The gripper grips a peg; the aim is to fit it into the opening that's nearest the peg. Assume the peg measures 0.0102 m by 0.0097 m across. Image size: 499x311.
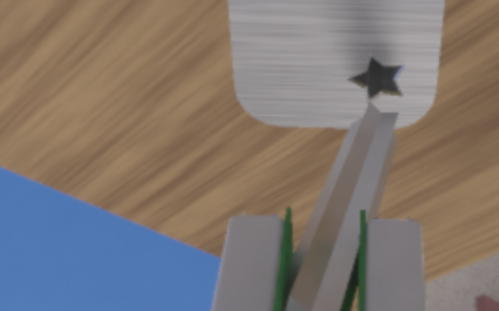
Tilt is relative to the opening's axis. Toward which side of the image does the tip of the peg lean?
Right

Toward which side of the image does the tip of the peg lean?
Right

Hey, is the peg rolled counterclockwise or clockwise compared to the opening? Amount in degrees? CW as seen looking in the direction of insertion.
2 degrees counterclockwise

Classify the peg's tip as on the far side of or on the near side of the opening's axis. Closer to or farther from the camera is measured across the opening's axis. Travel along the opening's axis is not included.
far side
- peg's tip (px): x=377, y=125
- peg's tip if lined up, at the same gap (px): x=379, y=107
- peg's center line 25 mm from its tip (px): x=357, y=179
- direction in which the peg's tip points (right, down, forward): [0.17, -0.32, 0.93]
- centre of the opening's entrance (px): x=378, y=80
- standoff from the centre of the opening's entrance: 10.5 mm
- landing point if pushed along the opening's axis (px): x=376, y=96

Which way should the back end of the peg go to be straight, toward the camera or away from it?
Away from the camera, by 14°.

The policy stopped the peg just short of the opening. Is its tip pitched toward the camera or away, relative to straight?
Its tip is pitched away from the camera.
